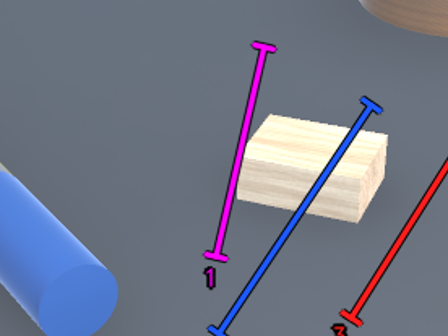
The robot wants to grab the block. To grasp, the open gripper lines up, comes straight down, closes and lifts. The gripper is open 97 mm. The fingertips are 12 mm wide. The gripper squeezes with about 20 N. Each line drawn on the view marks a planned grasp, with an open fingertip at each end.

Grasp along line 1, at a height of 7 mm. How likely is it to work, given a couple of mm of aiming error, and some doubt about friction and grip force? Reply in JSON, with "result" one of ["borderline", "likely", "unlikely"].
{"result": "unlikely"}
